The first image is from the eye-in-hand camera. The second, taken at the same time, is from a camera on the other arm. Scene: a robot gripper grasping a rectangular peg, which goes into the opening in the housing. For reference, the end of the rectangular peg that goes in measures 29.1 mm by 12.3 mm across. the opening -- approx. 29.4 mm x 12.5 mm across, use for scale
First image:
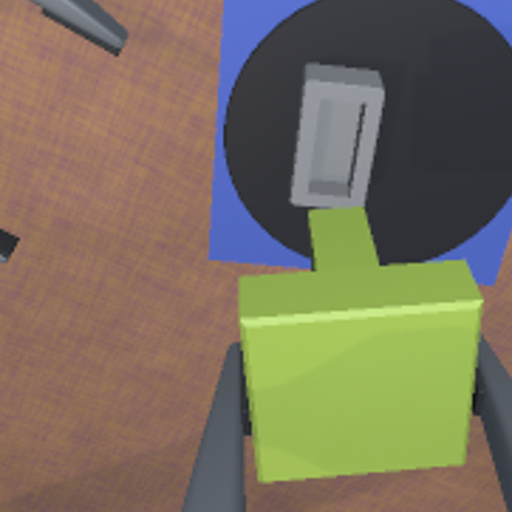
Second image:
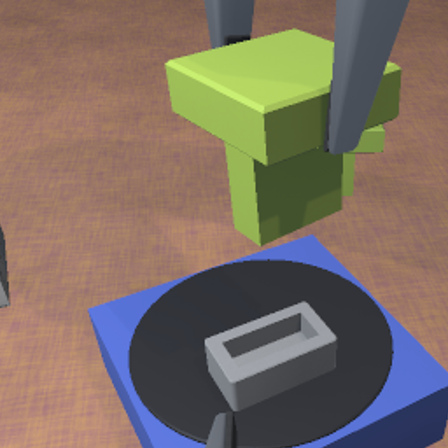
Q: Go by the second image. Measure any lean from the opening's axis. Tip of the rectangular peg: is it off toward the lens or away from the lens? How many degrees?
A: Toward the lens, 3°

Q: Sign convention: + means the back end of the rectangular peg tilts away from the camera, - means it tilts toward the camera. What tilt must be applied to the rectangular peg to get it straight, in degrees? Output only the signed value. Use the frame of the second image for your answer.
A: -3

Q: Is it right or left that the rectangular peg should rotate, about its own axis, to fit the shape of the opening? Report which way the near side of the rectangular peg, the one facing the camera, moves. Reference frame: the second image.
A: Left

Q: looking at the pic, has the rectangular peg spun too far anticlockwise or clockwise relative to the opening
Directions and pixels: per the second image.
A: anticlockwise

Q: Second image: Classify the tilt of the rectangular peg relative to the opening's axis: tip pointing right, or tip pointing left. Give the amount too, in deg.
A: Right, 1 degree
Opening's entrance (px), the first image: (335, 150)
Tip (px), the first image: (337, 262)
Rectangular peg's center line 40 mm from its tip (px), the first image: (360, 386)
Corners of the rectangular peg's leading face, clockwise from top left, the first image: (308, 210), (363, 206), (363, 309), (313, 313)
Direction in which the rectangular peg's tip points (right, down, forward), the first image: [-0.08, -0.52, 0.85]
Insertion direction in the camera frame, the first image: [-0.02, -0.52, 0.86]
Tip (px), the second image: (289, 218)
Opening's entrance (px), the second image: (271, 338)
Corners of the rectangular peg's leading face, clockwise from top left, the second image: (234, 227), (315, 193), (342, 209), (260, 246)
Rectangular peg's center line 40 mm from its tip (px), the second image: (282, 78)
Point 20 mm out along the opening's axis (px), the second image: (268, 292)
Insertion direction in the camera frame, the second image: [-0.02, 0.75, 0.66]
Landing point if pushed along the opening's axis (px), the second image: (291, 332)
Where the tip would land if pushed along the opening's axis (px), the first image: (329, 172)
